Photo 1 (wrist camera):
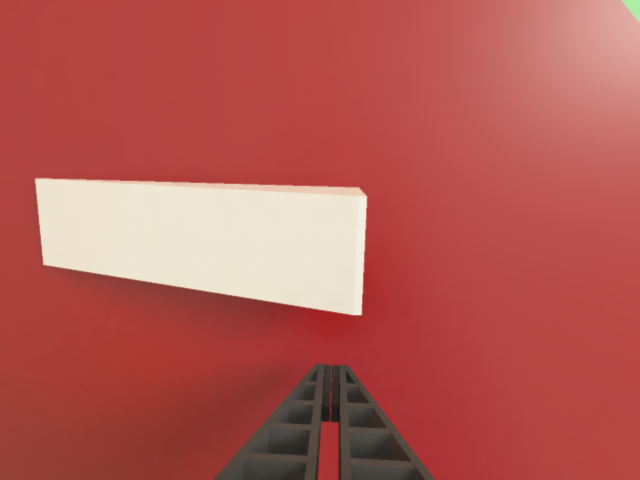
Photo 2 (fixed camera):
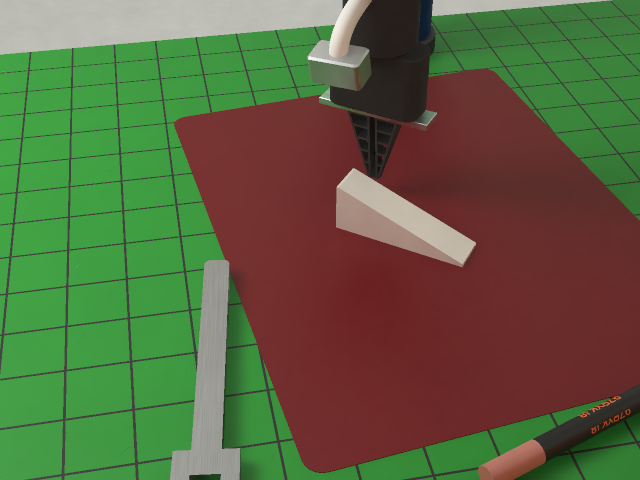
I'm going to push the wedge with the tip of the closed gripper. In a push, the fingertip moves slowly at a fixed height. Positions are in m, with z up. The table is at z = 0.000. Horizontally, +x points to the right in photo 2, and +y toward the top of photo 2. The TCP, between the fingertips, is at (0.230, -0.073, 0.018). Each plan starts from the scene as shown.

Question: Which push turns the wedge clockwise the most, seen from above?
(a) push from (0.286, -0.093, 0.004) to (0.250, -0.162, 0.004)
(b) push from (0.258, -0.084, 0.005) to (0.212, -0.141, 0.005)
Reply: (a)

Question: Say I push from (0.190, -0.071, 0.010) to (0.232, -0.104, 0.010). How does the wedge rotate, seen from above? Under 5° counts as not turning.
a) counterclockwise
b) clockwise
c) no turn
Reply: c

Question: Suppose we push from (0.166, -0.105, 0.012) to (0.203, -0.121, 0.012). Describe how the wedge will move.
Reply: It slides along with almost no turn.

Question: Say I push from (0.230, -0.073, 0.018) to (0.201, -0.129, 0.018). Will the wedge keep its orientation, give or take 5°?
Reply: No

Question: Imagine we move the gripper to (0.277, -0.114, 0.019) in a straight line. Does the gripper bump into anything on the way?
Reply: No.

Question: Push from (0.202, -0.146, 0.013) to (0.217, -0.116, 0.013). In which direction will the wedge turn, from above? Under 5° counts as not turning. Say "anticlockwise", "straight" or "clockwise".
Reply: clockwise

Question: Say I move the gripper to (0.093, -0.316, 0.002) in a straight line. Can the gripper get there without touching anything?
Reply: No
